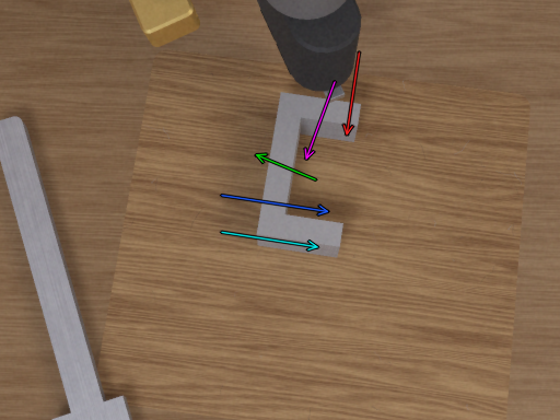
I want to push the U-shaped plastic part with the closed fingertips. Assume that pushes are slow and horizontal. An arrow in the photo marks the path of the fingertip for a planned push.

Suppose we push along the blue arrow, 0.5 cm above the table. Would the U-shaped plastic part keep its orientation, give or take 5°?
No.
